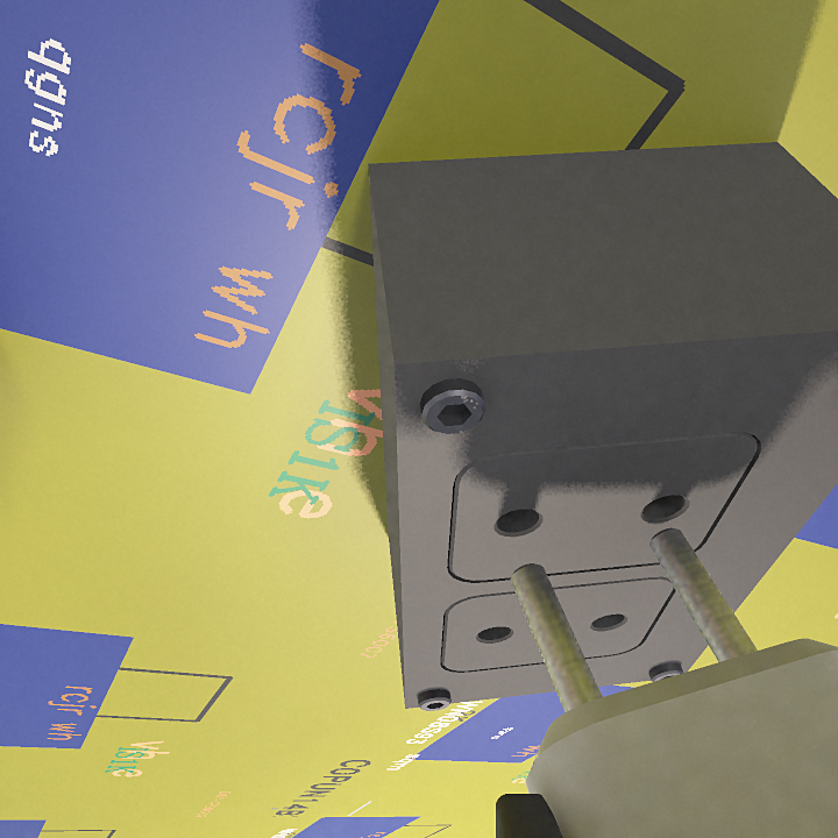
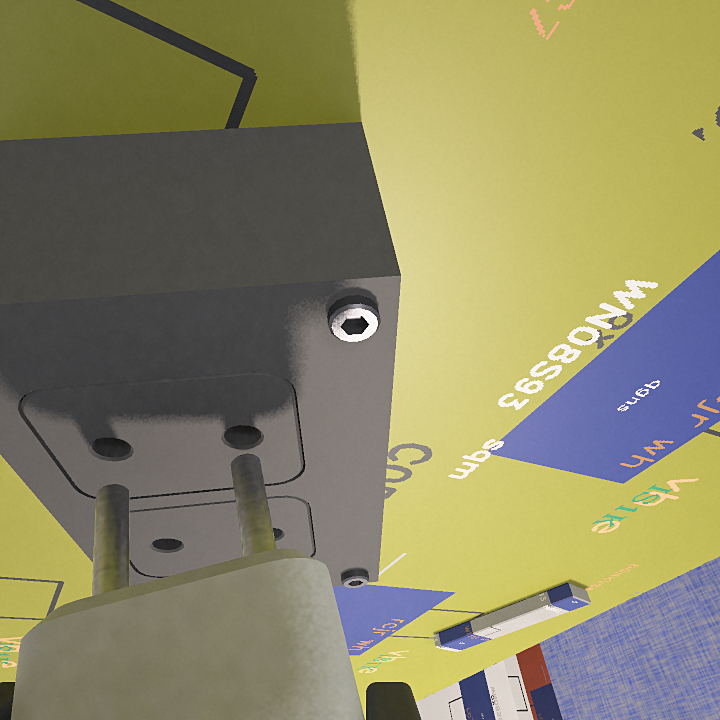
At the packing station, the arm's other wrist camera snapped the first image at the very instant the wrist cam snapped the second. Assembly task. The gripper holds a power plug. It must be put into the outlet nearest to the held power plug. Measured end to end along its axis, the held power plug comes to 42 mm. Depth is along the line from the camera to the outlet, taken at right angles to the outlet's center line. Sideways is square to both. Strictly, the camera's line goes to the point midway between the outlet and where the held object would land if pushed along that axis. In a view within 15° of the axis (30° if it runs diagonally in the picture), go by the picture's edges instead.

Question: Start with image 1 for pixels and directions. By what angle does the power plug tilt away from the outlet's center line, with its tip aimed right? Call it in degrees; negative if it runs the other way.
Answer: -9

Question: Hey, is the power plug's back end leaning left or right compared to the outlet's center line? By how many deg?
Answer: Right, 9°

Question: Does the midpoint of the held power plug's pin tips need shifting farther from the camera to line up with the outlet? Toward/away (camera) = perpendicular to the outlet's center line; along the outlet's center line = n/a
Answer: No

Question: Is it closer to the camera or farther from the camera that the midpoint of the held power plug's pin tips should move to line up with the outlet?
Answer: Closer

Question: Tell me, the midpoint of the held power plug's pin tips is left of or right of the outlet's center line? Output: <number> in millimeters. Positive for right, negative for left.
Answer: -1.1

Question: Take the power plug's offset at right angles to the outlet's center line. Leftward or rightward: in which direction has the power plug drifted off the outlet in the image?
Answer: Leftward
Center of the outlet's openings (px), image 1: (592, 516)
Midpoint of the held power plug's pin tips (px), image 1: (595, 552)
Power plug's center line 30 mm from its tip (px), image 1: (735, 816)
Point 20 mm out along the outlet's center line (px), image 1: (647, 674)
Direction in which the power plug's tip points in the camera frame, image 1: [-0.27, -0.71, 0.65]
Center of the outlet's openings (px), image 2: (177, 443)
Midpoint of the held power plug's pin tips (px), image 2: (180, 475)
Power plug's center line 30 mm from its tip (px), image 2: (196, 701)
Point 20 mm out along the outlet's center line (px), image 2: (160, 579)
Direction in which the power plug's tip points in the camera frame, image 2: [-0.27, -0.71, 0.65]
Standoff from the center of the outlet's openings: 3.5 mm
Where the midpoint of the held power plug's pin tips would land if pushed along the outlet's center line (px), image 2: (182, 455)
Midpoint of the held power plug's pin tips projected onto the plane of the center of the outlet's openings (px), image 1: (587, 529)
